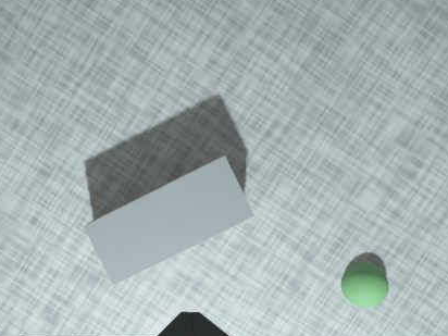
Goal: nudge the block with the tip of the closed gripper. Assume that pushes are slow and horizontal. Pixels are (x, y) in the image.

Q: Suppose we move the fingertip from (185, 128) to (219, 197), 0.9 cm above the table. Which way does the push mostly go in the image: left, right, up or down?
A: down

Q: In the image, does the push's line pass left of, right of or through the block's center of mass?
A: Right of it

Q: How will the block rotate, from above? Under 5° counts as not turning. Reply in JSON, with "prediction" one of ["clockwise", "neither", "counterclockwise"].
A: {"prediction": "clockwise"}
